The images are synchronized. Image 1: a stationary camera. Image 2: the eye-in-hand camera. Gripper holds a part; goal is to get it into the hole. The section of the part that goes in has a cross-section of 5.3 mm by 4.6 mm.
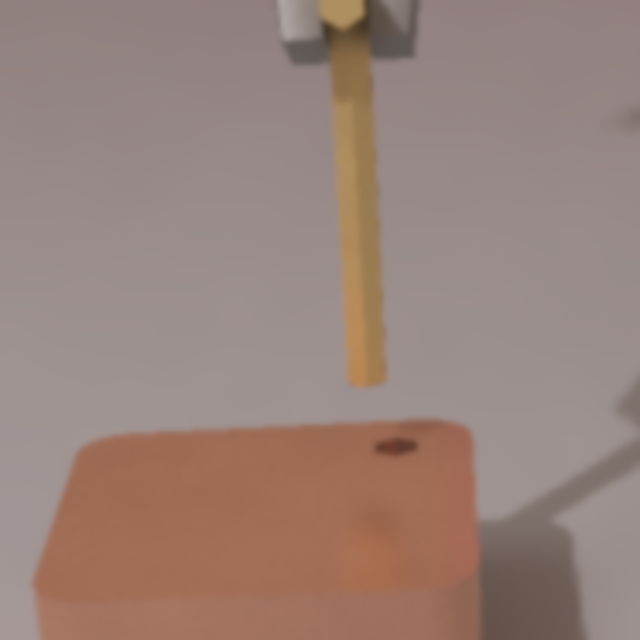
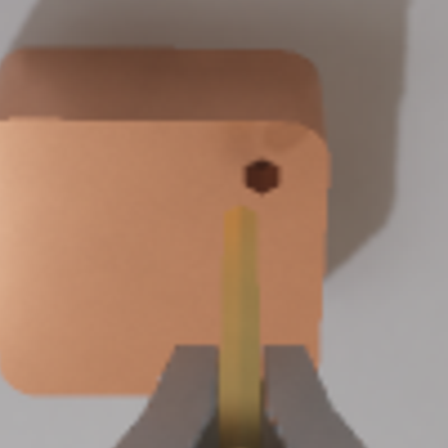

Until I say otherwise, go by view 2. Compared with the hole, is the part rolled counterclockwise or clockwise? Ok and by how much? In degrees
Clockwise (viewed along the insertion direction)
Can't tell exactly from this view: somewhere between 27° clockwise and 7° counterclockwise. A closer look or another angle would help.
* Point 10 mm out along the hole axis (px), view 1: [392, 370]
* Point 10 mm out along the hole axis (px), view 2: [262, 216]
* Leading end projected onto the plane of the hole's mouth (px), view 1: [371, 451]
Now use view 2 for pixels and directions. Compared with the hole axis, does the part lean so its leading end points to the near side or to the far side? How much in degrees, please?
0°
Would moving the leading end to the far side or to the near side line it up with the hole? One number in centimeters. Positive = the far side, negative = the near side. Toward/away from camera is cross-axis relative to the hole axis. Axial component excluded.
-0.10
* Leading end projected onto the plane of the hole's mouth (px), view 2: [240, 182]
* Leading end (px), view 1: [367, 381]
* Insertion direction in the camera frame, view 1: [0.09, 0.89, 0.45]
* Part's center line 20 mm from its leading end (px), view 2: [240, 310]
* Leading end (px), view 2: [240, 219]
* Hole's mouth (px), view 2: [262, 176]
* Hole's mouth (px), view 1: [395, 446]
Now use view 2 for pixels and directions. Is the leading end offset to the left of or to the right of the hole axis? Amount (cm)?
0.30 cm left
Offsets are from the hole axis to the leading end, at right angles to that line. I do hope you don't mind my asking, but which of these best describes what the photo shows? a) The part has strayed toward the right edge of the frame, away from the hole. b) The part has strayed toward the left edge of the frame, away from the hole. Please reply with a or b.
b
